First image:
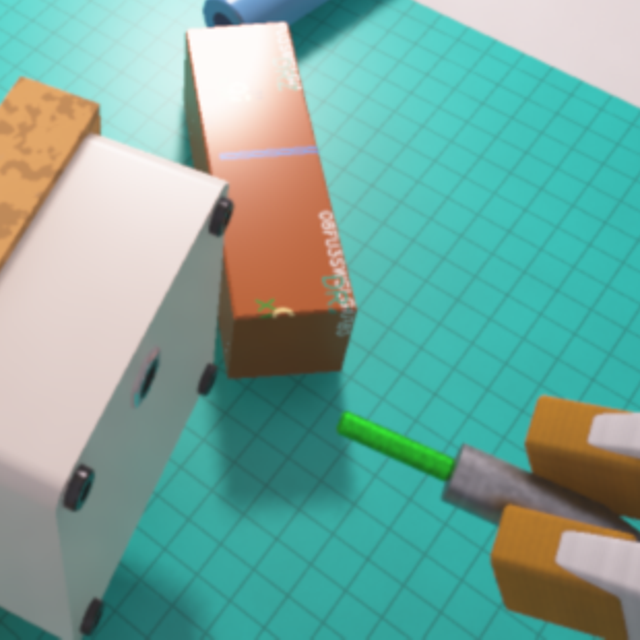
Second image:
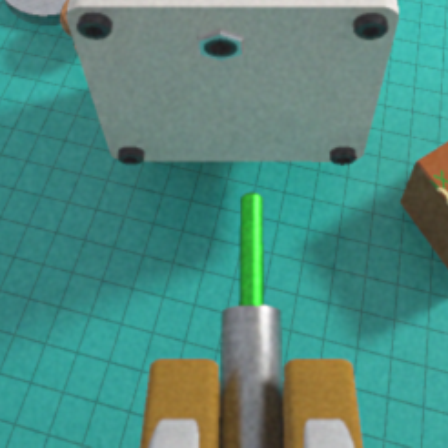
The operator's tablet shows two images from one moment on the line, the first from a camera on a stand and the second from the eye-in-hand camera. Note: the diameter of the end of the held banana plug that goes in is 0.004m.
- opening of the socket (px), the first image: x=149, y=378
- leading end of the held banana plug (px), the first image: x=339, y=420
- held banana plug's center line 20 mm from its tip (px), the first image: x=465, y=477
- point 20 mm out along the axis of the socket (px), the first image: x=265, y=428
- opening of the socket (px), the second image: x=220, y=48
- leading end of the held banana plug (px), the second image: x=251, y=195
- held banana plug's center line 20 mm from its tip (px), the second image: x=251, y=326
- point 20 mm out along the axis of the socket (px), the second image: x=217, y=141
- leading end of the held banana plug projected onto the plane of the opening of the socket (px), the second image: x=251, y=48
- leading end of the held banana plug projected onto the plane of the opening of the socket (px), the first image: x=165, y=347

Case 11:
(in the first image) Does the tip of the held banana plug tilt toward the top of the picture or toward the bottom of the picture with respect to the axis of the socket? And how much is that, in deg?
up, 1°

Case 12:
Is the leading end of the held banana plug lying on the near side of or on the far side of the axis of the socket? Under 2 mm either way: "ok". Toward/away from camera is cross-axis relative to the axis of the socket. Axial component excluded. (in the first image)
far side

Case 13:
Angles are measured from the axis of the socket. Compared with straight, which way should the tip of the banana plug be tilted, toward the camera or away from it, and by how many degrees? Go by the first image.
Away from the camera, 3°

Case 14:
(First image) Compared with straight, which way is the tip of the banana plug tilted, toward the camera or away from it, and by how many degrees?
Toward the camera, 3°
